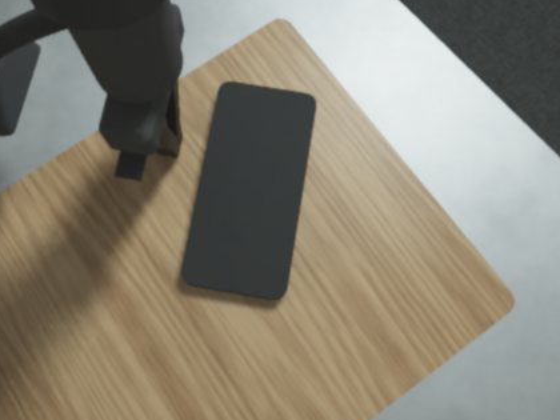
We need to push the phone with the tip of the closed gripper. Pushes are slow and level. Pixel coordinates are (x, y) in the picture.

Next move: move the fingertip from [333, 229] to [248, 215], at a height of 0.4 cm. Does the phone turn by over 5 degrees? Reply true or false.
true
